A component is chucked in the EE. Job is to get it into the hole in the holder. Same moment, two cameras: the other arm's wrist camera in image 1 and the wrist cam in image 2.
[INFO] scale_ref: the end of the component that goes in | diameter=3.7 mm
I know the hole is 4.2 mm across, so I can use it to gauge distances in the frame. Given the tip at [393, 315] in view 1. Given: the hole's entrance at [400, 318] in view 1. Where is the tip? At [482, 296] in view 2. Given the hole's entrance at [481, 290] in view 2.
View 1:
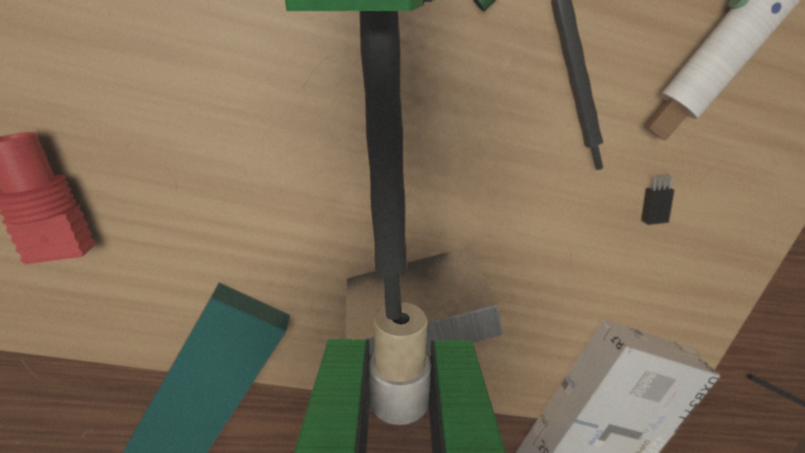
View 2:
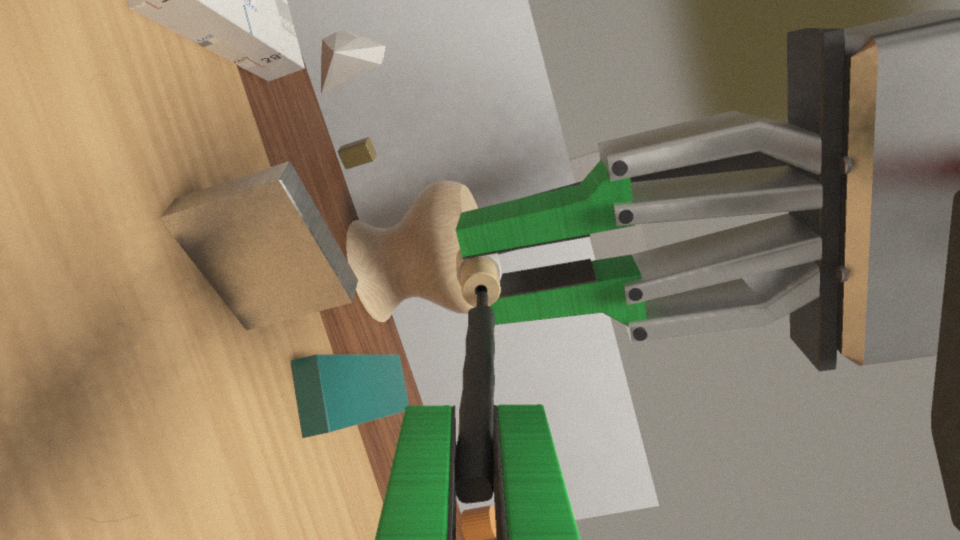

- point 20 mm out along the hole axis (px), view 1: [402, 244]
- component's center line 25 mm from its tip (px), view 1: [388, 214]
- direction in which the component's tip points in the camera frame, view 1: [0.04, 0.90, 0.44]
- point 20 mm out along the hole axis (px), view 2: [484, 319]
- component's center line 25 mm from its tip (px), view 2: [480, 339]
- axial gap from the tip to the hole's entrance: 0.1 cm
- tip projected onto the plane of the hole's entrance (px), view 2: [482, 295]
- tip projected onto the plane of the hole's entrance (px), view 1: [393, 318]
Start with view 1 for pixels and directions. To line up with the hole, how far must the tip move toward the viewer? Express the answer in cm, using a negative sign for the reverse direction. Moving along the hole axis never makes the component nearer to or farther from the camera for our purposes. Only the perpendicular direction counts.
0.0
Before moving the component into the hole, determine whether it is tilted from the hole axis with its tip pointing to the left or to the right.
right
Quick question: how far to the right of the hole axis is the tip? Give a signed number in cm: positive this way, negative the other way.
-0.2
